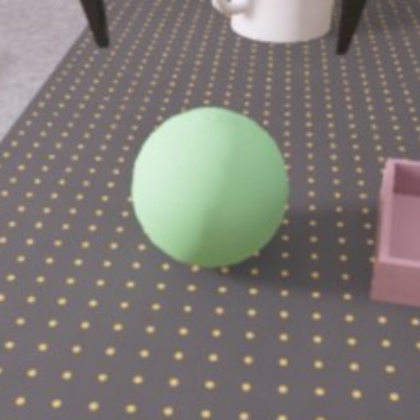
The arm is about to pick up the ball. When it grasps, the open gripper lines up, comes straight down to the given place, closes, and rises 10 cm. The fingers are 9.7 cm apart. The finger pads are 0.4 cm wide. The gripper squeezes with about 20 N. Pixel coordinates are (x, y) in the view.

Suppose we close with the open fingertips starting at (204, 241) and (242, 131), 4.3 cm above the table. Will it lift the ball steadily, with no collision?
Yes
